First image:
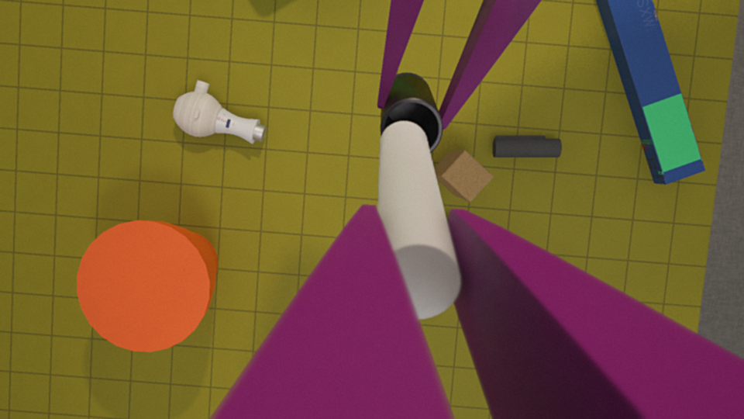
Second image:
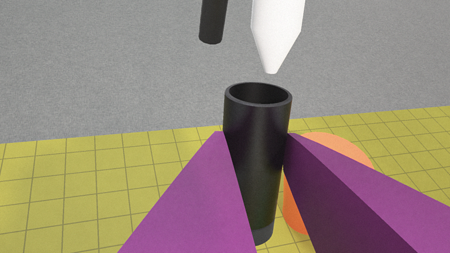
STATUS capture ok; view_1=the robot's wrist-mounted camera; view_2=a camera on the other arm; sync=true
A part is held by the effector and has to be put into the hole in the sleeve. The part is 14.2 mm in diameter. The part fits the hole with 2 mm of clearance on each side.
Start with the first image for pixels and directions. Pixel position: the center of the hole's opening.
(411, 129)

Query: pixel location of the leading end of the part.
(402, 133)

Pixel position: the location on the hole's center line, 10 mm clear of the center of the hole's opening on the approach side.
(412, 137)

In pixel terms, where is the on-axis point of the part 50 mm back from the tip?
(407, 186)

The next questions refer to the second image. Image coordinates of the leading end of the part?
(270, 71)

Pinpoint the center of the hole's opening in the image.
(258, 92)

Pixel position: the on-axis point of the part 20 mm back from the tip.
(278, 1)

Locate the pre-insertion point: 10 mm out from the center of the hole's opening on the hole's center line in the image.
(261, 60)

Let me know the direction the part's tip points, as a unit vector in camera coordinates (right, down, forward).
[-0.05, 0.90, 0.44]

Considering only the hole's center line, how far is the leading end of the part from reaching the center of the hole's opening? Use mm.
6.4 mm

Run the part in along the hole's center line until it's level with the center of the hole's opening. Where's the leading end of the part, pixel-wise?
(268, 92)

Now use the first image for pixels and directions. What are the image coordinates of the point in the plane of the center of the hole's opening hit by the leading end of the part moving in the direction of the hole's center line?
(401, 128)

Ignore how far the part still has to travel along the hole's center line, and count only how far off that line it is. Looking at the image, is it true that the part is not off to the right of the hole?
Yes

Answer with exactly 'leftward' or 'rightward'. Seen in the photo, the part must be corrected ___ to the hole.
rightward

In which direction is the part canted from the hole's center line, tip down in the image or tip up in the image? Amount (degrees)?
0.0°

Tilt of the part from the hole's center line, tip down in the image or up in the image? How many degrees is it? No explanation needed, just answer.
0.0°

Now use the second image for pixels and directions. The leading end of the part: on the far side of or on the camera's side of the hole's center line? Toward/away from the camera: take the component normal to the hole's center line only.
far side
